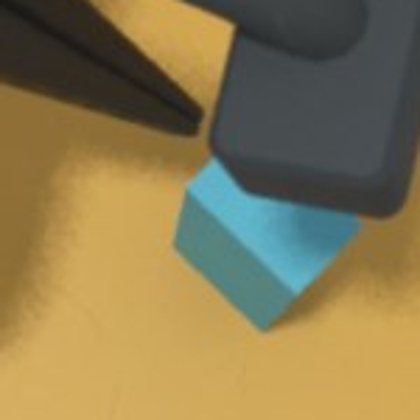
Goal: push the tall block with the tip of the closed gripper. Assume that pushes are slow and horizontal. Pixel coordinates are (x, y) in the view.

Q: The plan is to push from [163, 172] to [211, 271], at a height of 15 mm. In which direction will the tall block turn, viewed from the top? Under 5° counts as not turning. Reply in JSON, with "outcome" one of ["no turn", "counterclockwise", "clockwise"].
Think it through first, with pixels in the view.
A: In the view, it goes mostly down.
The center of mass is at [257, 237]. Projected to the push's height, it's at [247, 255].
The push's line passes left of the center of mass.
Pushing down, left of the center of mass, turns it counterclockwise.
Answer: {"outcome": "counterclockwise"}
